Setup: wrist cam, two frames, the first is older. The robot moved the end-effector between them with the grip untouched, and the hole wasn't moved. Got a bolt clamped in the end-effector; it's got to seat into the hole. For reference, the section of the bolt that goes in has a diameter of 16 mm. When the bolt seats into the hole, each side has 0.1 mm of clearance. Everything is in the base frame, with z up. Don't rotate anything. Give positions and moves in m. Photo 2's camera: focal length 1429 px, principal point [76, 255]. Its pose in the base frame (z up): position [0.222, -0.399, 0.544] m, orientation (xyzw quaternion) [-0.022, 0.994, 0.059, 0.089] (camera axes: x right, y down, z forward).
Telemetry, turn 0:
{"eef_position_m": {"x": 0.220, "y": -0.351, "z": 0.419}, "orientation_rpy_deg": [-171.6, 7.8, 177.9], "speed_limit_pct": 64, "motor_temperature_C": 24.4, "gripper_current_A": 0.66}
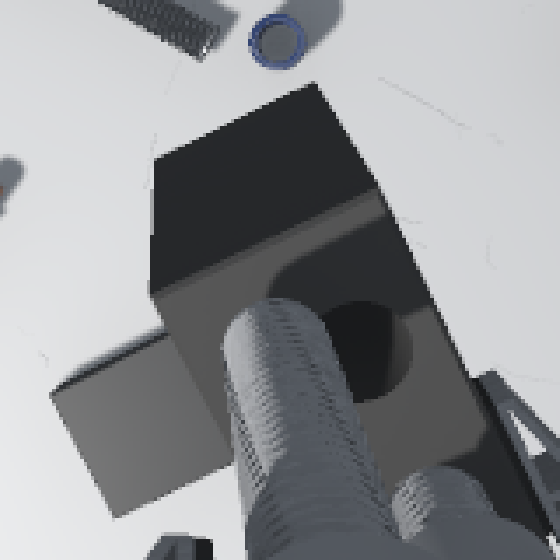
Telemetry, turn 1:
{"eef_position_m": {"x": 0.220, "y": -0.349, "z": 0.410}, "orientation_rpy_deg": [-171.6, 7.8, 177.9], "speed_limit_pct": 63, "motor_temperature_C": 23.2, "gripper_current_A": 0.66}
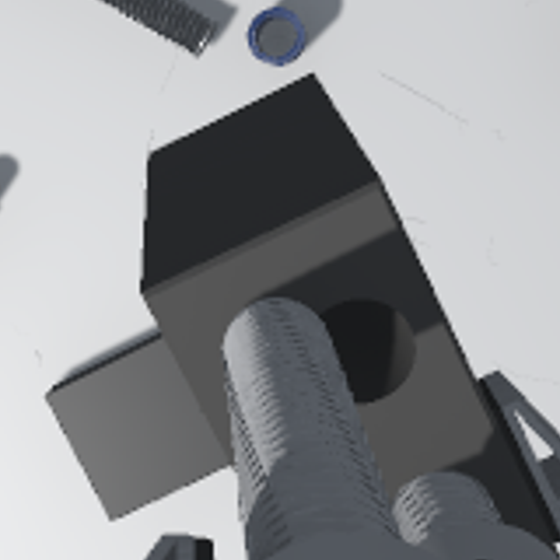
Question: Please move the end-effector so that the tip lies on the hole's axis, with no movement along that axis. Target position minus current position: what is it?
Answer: {"x": -0.012, "y": 0.001, "z": -0.002}
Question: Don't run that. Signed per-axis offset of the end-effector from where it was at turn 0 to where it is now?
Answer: {"x": 0.000, "y": 0.002, "z": -0.009}
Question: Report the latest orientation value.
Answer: [-171.6, 7.8, 177.9]
